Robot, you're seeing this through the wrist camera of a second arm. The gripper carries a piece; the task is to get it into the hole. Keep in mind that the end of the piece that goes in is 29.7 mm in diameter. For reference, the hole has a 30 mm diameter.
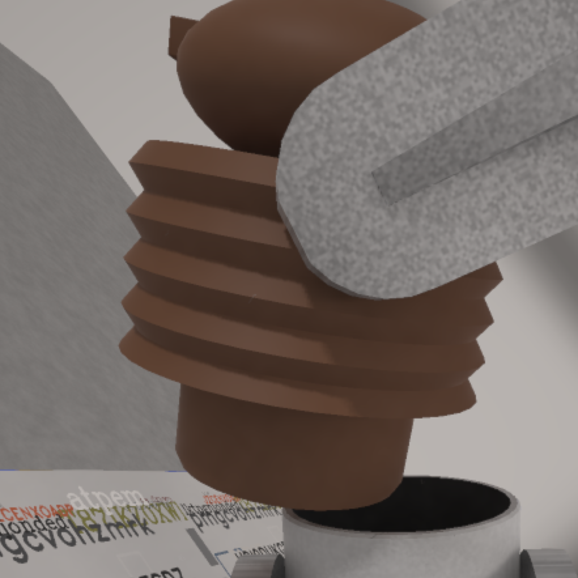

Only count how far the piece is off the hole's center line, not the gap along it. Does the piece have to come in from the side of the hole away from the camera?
No

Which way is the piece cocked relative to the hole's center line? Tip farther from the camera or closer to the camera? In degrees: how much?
7° farther

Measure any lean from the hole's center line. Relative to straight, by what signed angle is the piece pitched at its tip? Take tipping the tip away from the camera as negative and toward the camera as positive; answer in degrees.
-7°

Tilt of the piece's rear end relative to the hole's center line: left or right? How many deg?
11° right

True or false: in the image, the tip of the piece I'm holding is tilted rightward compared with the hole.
False
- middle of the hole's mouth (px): (400, 500)
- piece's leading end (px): (290, 466)
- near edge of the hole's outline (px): (411, 532)
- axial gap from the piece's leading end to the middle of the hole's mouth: 5.6 mm
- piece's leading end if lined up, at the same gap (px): (399, 460)
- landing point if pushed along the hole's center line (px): (293, 508)
